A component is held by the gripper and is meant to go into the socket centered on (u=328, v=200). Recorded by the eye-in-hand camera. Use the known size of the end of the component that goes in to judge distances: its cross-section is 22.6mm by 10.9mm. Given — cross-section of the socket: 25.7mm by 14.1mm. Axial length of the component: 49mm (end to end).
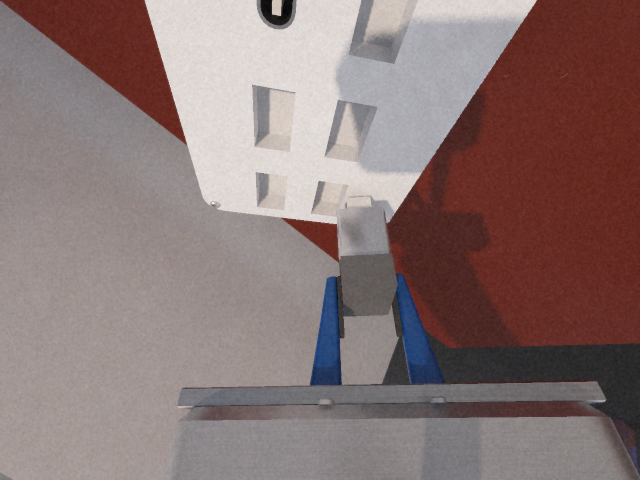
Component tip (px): (357, 211)
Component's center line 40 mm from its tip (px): (365, 283)
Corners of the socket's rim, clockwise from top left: (318, 180), (348, 185), (336, 216), (310, 213)
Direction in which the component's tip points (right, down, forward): [-0.01, -0.82, 0.57]
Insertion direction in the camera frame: [0.03, -0.86, 0.51]
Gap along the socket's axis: 2.4 mm

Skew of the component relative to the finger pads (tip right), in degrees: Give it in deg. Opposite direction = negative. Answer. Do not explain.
0

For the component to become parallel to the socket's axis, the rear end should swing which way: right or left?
Left

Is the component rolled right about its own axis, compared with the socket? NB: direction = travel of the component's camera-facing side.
No

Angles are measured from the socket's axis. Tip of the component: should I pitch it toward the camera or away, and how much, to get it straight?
Toward, 3°

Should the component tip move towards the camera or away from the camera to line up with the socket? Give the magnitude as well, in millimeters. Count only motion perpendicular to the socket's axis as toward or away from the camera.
Towards, 6.7 mm

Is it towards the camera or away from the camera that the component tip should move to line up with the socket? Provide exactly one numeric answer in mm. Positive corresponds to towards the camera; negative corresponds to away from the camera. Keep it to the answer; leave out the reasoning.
6.7

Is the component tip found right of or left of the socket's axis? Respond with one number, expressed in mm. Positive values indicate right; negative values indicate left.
14.7

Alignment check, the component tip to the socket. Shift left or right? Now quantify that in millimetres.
Left, 14.7 mm

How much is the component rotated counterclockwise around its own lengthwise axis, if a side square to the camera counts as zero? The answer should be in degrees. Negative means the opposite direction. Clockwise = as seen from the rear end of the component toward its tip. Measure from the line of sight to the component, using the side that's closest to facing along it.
-5
